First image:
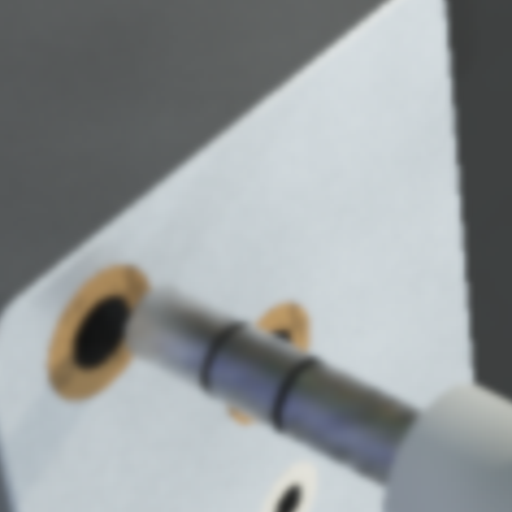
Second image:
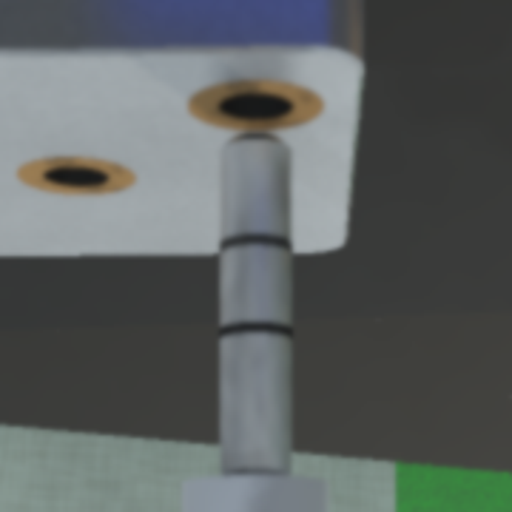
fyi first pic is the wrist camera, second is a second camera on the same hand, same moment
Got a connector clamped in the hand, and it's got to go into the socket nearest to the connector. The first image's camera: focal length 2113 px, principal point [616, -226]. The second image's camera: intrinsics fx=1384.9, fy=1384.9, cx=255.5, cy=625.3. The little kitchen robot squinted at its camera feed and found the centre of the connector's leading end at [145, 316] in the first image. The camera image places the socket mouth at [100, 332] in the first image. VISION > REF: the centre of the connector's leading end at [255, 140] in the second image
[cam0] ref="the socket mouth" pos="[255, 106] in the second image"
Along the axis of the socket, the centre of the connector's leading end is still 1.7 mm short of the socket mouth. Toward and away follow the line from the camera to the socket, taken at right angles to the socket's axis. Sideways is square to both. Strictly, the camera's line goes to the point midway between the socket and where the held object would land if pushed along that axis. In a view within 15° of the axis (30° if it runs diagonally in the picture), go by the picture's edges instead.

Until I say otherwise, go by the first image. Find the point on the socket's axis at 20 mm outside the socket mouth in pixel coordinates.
[287, 430]
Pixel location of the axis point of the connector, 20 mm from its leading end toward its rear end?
[333, 413]
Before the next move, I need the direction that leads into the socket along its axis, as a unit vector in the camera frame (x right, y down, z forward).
[-0.84, -0.25, 0.49]
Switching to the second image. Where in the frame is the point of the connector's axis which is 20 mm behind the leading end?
[255, 369]
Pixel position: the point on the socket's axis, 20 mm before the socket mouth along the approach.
[255, 341]
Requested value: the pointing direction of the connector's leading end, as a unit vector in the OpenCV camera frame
[0.00, -1.00, 0.00]
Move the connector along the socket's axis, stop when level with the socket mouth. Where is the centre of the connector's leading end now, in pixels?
[255, 120]
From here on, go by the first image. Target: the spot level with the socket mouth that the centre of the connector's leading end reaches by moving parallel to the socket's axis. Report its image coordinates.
[130, 308]
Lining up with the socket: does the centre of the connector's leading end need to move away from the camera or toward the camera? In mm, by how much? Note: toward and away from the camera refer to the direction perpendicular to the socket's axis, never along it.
toward, 2.0 mm
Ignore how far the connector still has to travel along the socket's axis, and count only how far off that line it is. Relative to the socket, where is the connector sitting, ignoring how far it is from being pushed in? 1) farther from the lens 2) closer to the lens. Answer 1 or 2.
1
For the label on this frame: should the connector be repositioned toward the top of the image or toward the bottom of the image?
Bottom
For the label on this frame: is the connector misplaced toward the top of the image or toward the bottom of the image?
Top
